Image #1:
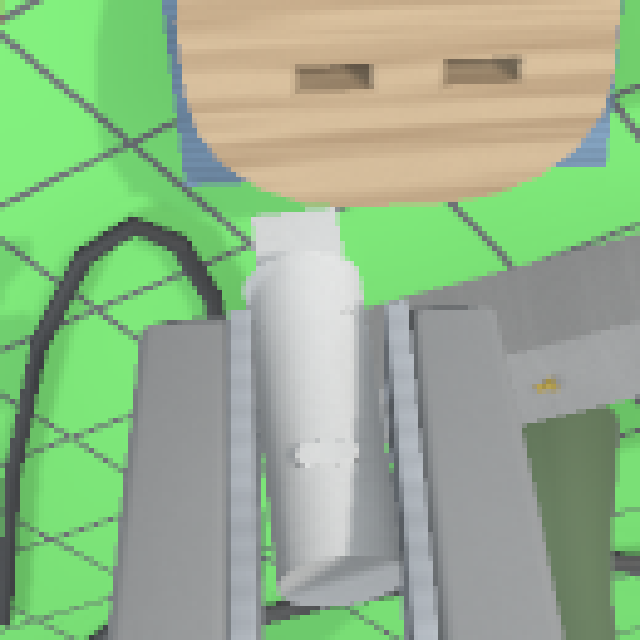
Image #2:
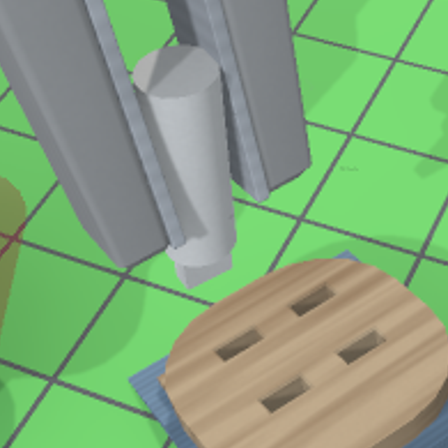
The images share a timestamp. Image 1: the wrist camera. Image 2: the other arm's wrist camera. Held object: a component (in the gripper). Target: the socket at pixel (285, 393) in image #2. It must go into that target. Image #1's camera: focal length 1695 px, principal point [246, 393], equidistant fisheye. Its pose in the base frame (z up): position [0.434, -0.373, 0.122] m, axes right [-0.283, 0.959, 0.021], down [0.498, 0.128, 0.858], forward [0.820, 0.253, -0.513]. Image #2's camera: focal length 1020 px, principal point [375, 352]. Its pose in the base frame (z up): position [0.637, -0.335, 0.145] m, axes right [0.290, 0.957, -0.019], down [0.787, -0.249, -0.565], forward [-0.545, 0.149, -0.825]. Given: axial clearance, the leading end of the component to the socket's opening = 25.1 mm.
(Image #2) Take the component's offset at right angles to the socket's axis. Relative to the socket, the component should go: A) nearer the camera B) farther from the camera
A
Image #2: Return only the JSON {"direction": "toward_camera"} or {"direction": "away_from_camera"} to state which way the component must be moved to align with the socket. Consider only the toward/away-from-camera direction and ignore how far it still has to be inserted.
{"direction": "toward_camera"}
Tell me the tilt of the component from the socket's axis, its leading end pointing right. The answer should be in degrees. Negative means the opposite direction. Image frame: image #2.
-7
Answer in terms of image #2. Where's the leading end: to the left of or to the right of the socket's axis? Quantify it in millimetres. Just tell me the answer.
left, 6.0 mm
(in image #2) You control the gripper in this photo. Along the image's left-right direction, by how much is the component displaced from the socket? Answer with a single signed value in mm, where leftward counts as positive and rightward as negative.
+6.0 mm
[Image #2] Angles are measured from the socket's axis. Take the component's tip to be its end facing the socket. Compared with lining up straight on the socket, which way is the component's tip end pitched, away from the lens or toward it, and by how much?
Away from the lens, 8°
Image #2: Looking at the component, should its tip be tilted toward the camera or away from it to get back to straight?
toward
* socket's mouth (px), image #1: [335, 80]
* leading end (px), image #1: [294, 221]
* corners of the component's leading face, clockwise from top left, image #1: [251, 215], [335, 206], [336, 226], [253, 235]
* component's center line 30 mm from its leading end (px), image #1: [335, 533]
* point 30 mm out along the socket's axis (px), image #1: [351, 299]
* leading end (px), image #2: [205, 273]
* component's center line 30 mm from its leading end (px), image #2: [180, 100]
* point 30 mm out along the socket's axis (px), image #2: [244, 249]
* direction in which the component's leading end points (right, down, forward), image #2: [-0.04, 0.60, 0.80]
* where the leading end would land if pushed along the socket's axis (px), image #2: [244, 389]
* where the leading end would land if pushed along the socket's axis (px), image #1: [286, 42]
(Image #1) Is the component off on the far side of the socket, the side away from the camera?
No
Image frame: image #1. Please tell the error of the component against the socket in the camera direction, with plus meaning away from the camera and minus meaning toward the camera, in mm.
-5.1 mm
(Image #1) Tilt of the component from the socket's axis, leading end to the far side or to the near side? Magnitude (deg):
near side, 10°
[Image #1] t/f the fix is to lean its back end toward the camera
true
